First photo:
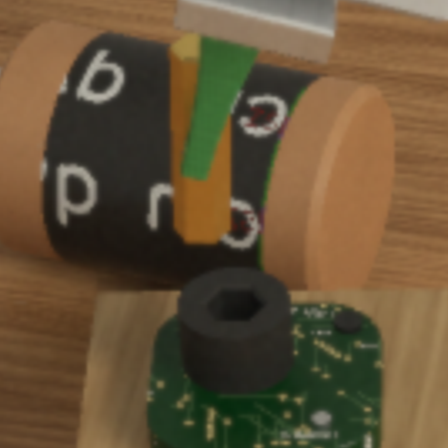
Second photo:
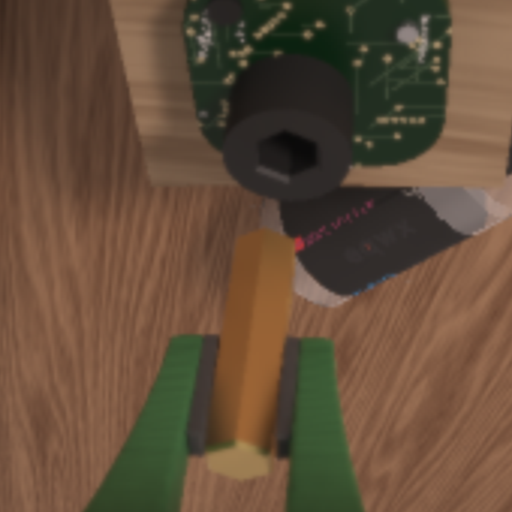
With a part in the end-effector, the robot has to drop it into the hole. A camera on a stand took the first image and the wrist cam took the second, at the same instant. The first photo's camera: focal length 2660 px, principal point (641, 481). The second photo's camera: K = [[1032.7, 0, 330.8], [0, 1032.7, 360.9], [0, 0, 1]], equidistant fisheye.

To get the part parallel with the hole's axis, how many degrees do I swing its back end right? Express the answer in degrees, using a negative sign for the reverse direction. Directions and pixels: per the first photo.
-3

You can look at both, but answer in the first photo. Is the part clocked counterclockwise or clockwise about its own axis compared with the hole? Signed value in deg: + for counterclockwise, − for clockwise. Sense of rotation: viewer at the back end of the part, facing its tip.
-1

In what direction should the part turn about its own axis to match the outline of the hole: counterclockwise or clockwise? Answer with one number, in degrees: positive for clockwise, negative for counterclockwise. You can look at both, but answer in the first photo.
-1

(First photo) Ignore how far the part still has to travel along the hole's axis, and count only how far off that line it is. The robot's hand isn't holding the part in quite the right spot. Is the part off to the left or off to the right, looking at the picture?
It's off to the left.

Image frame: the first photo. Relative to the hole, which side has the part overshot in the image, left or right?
Left

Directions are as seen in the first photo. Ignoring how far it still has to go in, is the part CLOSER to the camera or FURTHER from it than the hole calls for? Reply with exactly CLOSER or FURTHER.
FURTHER
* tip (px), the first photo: (202, 230)
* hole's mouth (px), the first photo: (234, 302)
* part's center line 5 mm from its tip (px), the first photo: (202, 207)
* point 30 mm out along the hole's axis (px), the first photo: (223, 165)
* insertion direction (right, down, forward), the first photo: [-0.04, 0.73, 0.68]
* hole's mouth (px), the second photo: (287, 157)
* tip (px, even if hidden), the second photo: (267, 247)
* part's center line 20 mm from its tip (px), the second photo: (252, 354)
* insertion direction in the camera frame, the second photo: [0.03, -0.84, 0.55]
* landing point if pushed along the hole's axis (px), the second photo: (273, 178)
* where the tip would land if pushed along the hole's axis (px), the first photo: (207, 294)

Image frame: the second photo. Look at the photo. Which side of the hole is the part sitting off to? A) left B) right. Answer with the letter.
A

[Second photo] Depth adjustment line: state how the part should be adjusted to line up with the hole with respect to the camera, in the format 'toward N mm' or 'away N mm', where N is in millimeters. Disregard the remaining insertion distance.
toward 5.0 mm

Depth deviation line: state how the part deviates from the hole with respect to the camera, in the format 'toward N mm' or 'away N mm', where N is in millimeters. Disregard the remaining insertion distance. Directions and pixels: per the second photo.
away 5.0 mm
